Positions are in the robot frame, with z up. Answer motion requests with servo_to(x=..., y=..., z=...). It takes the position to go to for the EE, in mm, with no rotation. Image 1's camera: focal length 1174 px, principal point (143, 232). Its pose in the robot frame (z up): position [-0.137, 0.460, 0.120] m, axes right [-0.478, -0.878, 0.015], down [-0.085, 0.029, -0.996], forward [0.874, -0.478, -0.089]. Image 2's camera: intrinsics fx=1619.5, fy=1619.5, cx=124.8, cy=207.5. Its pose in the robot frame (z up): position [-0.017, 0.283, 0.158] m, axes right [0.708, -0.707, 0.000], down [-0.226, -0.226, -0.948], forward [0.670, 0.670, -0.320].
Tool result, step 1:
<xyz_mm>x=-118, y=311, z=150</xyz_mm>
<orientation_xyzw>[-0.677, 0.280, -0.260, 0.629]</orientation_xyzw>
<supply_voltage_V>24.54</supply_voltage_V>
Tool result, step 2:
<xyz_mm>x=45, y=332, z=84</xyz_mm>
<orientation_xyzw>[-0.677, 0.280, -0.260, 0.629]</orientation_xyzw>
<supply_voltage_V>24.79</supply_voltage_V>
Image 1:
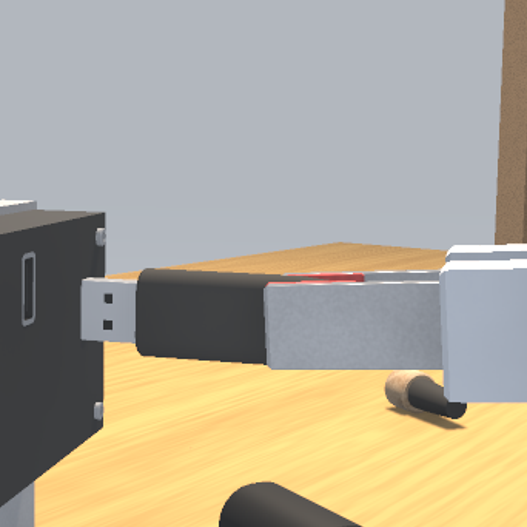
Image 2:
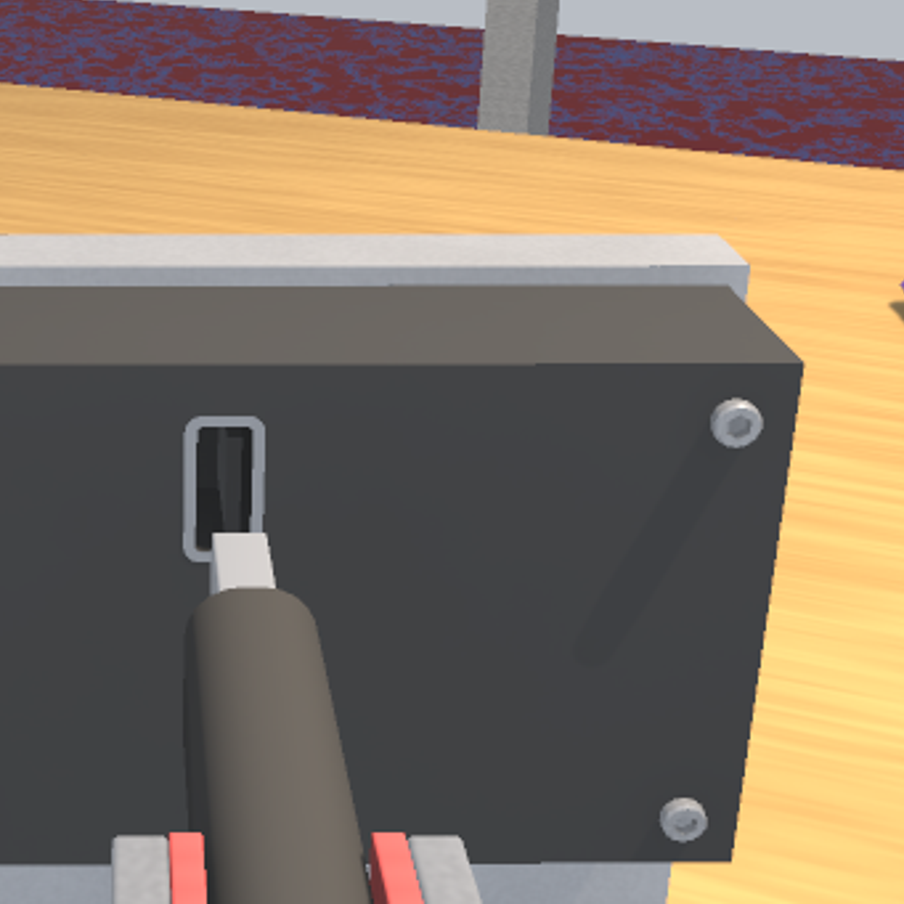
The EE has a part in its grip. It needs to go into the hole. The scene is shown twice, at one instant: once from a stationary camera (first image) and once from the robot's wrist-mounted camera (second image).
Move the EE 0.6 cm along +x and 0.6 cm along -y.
servo_to(x=51, y=326, z=84)
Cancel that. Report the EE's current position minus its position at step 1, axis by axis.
x=163, y=21, z=-66
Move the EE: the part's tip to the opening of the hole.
servo_to(x=53, y=341, z=87)
